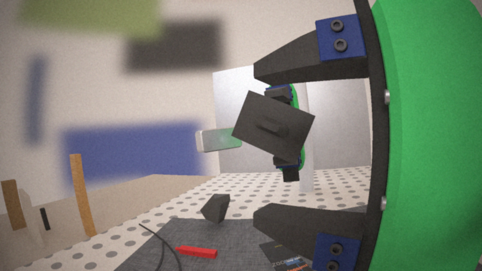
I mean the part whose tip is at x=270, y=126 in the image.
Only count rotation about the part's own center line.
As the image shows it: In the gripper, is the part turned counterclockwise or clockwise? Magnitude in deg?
30° clockwise
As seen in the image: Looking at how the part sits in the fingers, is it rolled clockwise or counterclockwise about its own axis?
clockwise
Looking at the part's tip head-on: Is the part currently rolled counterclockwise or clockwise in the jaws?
clockwise
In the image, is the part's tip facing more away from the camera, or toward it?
toward
